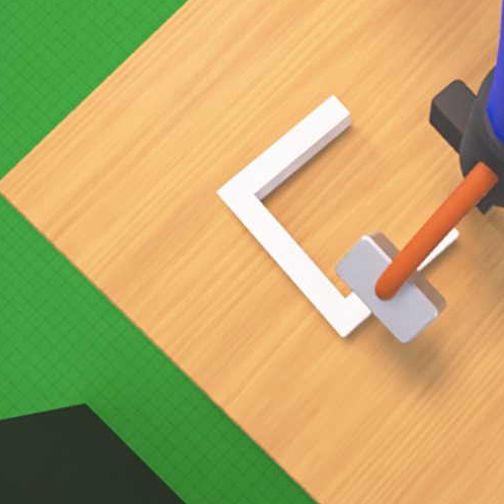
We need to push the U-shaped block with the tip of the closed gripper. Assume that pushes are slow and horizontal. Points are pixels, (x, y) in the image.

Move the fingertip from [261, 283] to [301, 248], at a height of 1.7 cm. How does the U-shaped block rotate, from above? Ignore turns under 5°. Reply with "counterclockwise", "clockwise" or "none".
none
